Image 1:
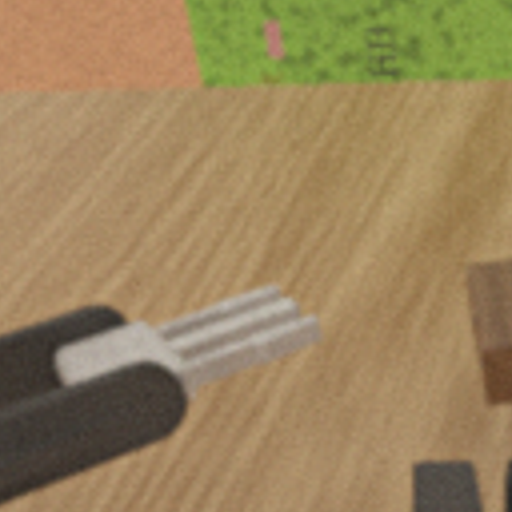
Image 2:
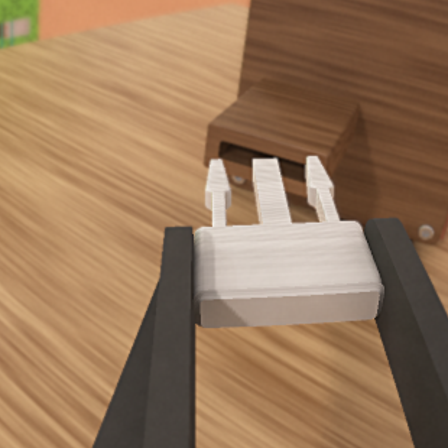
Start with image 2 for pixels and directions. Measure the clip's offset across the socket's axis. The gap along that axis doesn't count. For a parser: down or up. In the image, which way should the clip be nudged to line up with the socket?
down
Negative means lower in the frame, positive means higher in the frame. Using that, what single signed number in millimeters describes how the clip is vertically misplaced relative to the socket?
+14.9 mm
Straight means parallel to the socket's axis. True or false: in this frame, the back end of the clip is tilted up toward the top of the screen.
False
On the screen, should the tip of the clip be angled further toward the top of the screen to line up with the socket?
No
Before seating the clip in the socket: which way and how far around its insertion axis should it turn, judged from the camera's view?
clockwise 8°
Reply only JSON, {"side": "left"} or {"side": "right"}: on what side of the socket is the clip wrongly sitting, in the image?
{"side": "right"}
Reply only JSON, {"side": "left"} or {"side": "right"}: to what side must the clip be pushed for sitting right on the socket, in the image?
{"side": "left"}
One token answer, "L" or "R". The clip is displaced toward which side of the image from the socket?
R
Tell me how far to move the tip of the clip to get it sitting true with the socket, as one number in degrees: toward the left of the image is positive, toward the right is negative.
-24°
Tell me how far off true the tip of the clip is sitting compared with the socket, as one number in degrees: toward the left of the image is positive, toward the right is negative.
24°
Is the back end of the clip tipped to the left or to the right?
right
